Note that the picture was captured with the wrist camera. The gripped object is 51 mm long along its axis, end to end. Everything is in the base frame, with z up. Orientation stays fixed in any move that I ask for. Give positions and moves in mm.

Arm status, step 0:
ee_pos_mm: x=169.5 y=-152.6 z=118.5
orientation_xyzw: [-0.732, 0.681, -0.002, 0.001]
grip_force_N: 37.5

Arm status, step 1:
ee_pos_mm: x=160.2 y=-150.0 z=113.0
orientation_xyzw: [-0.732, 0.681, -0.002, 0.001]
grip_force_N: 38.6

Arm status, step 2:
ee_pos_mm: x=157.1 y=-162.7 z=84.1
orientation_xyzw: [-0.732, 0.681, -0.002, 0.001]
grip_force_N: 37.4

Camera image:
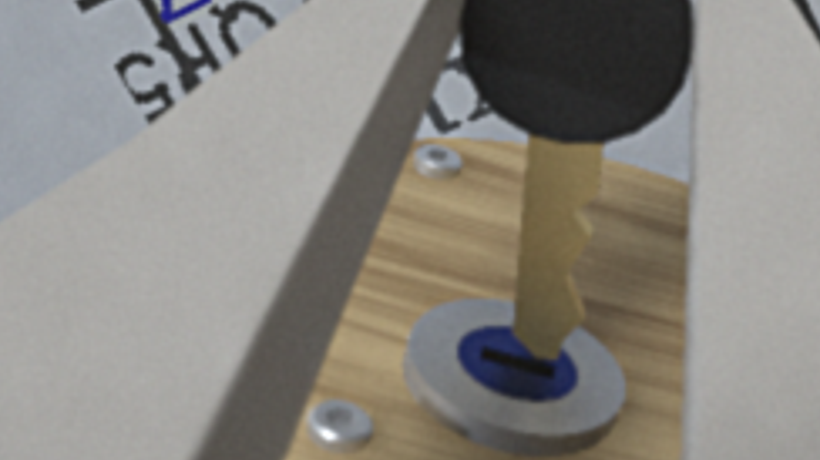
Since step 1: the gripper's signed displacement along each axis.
x=-3.1 y=-12.7 z=-28.9
